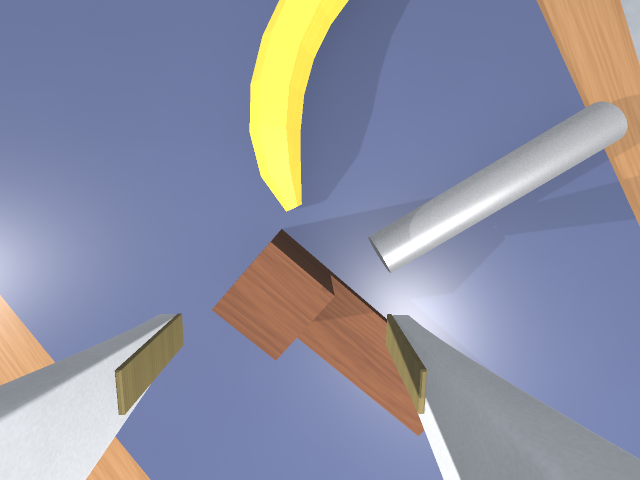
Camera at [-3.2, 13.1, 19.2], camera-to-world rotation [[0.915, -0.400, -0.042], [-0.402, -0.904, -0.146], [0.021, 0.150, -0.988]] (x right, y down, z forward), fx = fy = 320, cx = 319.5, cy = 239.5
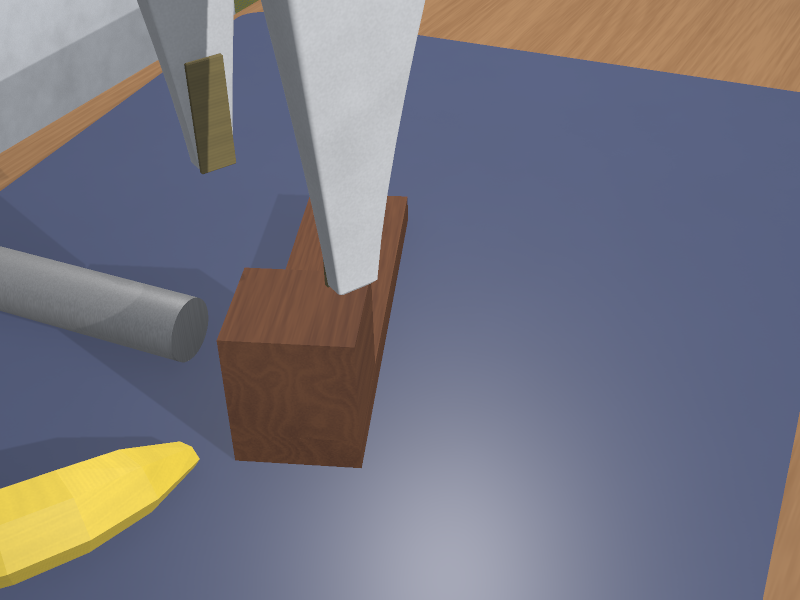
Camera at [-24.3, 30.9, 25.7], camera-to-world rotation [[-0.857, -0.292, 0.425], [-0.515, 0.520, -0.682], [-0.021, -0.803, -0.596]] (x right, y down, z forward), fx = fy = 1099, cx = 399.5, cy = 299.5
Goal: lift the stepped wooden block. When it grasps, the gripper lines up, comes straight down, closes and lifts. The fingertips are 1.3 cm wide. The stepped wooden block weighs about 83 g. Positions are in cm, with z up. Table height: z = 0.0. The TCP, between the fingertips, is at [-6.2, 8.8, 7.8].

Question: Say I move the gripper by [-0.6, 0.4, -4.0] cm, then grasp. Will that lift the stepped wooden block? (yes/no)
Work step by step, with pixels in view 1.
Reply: Open fingertips: [200, 292] and [353, 293]
Their height above the table: 3.8 cm
Way in: clear.
The fingers overlap it by 1.2 cm from their tips.
Width at the pads: 5.6 cm
Once gripped, the pads press on it head-on.
Weight: about 83 g
Center of mass: [321, 316], 3.2 cm horizontally from the middle of where it's gripped
The pads can hold that.
Answer: yes
